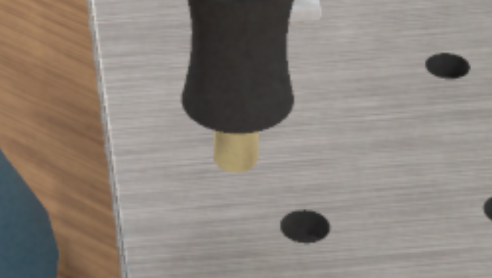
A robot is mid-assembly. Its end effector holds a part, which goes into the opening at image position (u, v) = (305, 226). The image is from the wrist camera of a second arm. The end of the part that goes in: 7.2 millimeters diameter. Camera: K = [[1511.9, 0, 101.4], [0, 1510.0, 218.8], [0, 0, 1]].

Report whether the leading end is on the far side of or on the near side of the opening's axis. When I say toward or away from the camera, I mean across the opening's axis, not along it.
Far side
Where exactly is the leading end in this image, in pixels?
(235, 159)
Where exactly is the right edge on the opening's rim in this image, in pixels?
(330, 227)
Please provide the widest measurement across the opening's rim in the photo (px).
50
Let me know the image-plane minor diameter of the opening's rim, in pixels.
33
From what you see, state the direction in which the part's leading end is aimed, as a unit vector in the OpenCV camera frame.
[0.04, 0.75, 0.66]
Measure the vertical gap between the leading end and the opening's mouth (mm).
10.9
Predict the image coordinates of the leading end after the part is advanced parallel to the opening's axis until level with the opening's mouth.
(234, 209)
